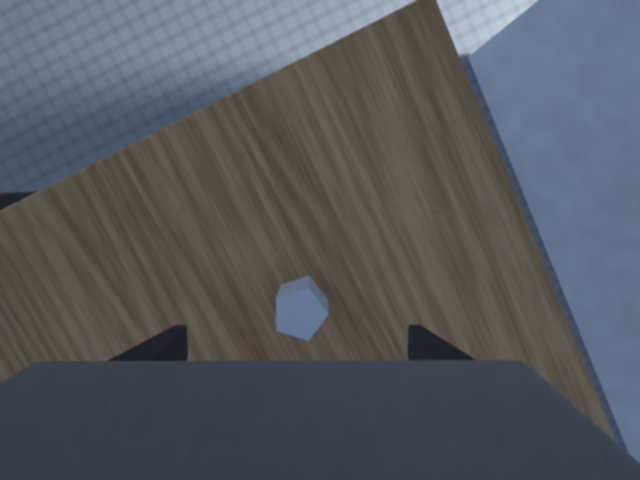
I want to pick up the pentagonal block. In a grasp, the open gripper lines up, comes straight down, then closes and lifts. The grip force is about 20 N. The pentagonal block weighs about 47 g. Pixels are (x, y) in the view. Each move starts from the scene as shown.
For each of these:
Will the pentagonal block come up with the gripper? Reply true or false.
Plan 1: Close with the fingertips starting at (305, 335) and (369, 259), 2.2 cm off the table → false
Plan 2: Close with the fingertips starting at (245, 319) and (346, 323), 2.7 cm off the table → true
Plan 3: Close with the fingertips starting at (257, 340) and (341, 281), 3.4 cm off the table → true
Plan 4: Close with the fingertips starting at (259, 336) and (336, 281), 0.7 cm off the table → true
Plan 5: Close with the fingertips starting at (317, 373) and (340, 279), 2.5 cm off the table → false
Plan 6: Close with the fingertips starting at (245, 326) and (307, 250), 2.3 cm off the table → false
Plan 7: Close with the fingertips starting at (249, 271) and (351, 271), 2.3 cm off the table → false
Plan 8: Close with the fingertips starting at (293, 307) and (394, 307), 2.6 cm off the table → false
